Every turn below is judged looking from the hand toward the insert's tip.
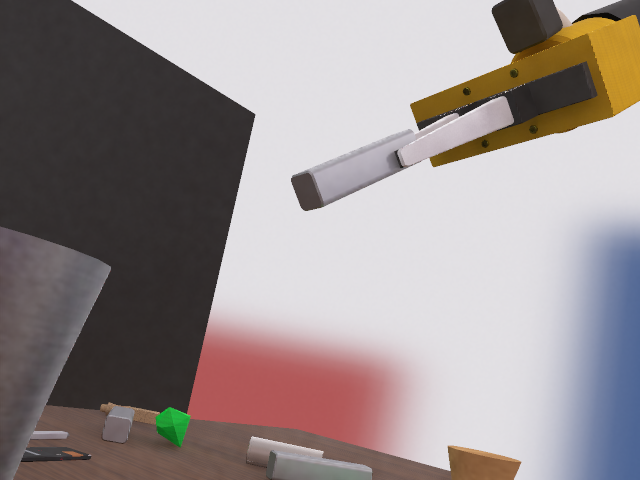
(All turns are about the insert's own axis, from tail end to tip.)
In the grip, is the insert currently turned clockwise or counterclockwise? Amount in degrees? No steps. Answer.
1.0° counterclockwise
